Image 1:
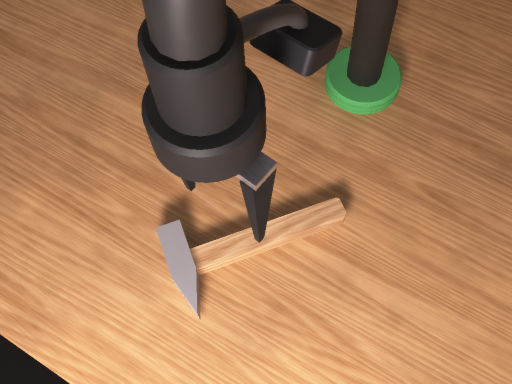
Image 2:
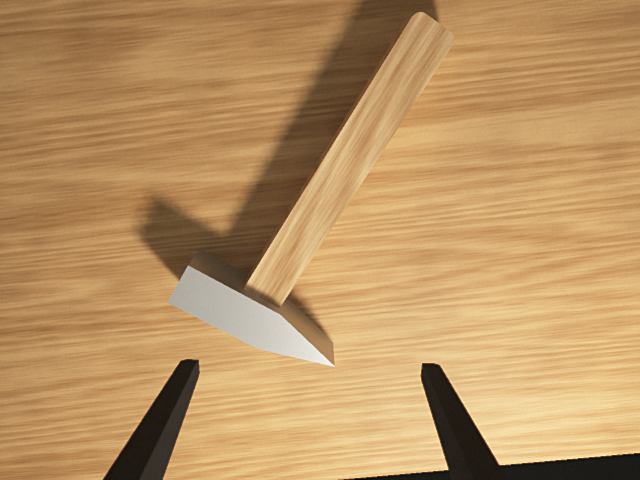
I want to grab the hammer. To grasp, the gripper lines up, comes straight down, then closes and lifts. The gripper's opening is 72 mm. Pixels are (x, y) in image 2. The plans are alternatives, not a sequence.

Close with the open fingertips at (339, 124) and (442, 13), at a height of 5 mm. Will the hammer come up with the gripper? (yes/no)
no

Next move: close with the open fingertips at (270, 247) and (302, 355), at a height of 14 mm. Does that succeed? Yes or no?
No
